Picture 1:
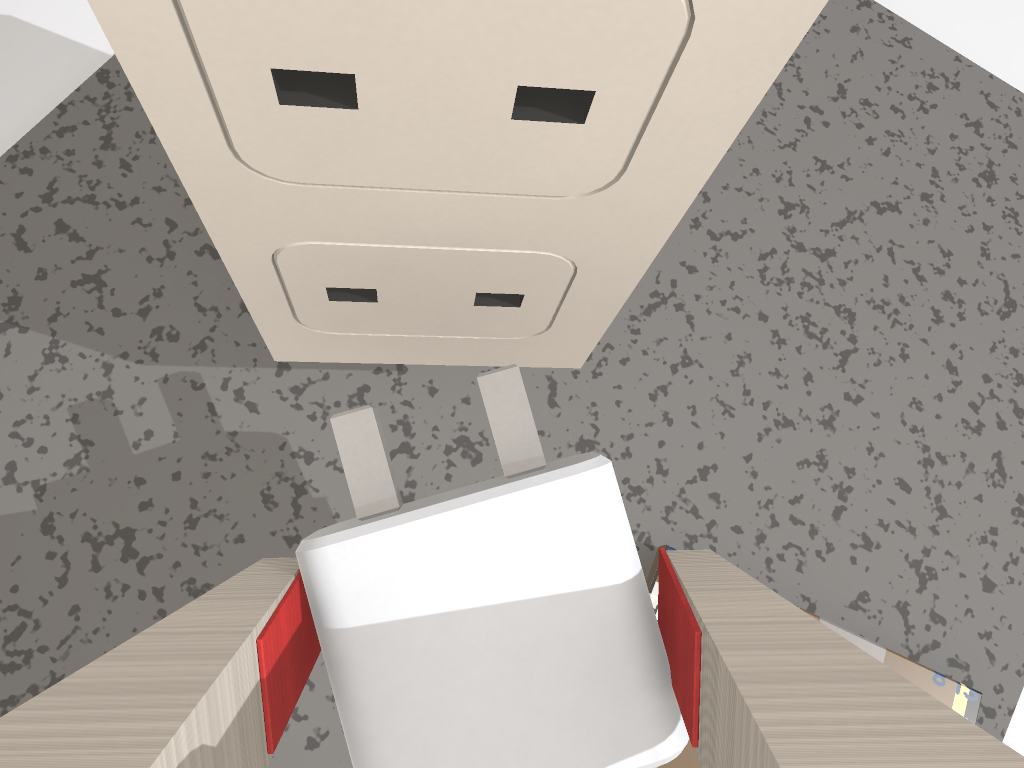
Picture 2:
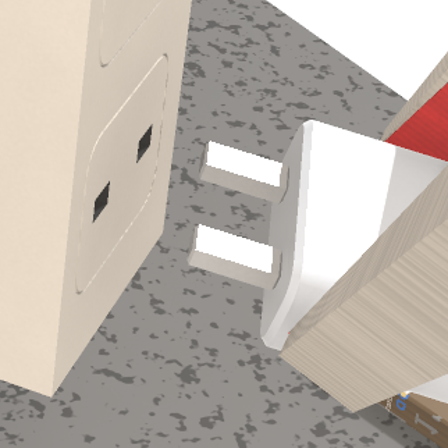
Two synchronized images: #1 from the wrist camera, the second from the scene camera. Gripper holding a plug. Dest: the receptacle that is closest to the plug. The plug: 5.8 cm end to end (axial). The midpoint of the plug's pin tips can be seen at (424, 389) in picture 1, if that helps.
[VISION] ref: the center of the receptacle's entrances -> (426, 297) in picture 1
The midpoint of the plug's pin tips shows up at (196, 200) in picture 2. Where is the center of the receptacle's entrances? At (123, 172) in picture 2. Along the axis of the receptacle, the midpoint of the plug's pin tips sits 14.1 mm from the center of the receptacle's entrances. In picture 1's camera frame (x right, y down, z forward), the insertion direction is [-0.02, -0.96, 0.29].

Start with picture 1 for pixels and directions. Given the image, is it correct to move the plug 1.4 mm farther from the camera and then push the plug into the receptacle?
No. That move goes the wrong way. Tilt the plug's rear end 16° left and 13° closer to the camera, pivoting on its tip. Turn it 8° clockwise, as seen from its rear end. Move the plug 1.4 mm closer to the camera. Then push it straight in.
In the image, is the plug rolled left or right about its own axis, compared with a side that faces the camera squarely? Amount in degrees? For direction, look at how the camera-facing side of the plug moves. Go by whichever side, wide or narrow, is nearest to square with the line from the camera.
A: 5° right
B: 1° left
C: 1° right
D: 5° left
D
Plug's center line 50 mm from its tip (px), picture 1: (517, 721)
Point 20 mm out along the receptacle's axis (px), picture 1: (424, 426)
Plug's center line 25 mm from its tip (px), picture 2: (331, 242)
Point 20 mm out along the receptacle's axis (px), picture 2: (229, 203)
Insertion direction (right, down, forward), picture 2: [-0.89, -0.24, 0.39]
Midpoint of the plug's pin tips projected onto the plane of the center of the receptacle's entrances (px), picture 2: (122, 178)
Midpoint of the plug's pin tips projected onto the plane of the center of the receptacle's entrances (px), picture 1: (426, 301)
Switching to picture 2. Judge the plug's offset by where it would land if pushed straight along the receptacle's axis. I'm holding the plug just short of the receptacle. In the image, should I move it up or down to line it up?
up
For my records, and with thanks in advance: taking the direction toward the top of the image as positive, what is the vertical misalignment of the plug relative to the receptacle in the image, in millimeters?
-1.1 mm
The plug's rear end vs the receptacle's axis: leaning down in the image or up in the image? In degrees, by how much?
Down, 1°
